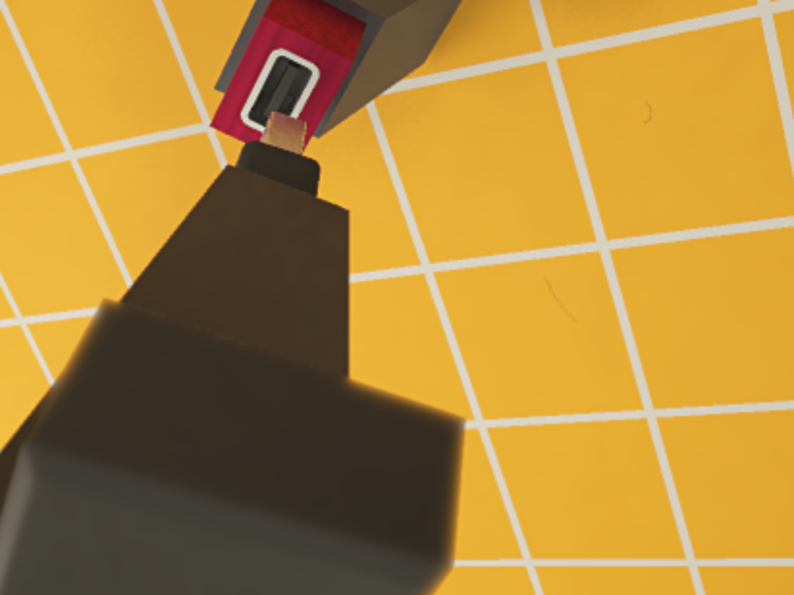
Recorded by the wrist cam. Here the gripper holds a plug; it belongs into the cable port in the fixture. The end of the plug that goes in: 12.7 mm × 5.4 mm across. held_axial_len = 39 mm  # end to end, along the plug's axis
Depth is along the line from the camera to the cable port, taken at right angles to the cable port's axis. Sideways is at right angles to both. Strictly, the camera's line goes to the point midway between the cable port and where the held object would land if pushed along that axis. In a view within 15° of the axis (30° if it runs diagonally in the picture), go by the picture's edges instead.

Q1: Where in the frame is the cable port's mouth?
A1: [279, 94]

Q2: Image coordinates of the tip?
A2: [276, 149]

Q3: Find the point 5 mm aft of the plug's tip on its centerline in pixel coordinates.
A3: [272, 168]

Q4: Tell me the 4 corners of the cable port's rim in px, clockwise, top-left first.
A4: [278, 53], [314, 71], [280, 134], [245, 118]

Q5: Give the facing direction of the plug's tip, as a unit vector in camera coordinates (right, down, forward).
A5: [-0.10, -0.58, 0.81]

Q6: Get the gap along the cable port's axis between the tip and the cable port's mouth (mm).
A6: 8.7 mm

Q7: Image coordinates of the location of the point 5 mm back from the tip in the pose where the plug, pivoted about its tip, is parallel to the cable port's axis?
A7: [268, 167]

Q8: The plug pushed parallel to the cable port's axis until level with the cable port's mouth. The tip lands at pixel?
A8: [289, 119]

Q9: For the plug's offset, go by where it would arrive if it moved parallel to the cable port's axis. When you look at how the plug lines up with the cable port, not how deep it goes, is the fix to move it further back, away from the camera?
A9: No

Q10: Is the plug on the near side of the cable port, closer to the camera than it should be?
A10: No

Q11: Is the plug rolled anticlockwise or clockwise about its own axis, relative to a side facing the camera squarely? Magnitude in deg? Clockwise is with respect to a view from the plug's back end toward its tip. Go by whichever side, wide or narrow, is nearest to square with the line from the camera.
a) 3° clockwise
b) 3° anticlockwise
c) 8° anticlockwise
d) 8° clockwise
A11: d

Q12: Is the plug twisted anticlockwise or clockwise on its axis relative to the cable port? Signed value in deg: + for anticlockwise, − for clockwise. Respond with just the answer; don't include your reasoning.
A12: +5

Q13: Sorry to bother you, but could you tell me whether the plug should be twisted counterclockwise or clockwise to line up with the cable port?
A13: Clockwise

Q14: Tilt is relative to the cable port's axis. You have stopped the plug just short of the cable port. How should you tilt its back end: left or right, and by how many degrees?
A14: Left, 6°

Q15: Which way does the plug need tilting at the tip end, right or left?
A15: Right
